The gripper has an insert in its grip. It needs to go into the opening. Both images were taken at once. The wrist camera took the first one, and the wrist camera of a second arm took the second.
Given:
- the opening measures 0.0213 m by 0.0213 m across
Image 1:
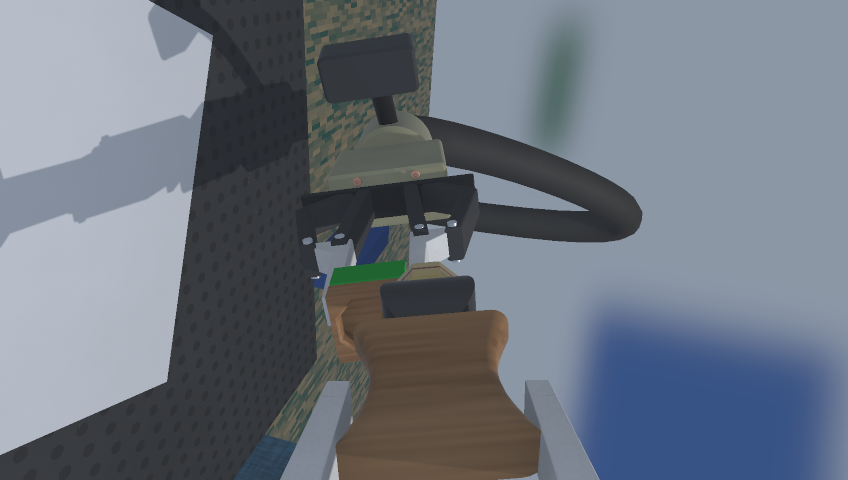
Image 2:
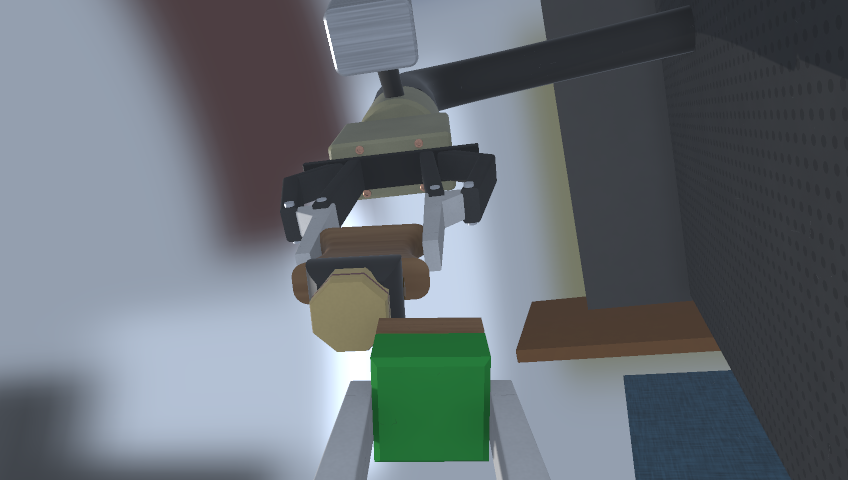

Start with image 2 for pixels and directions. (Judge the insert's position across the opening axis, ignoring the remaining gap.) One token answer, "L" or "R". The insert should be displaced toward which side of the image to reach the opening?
R

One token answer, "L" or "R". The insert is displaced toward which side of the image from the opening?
L

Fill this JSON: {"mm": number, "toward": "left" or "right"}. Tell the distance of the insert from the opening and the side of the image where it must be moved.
{"mm": 23.6, "toward": "right"}

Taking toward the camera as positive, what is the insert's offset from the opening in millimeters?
9.1 mm

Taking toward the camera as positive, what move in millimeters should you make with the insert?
-9.1 mm

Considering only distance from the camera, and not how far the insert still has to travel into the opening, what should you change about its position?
Move it farther from the camera
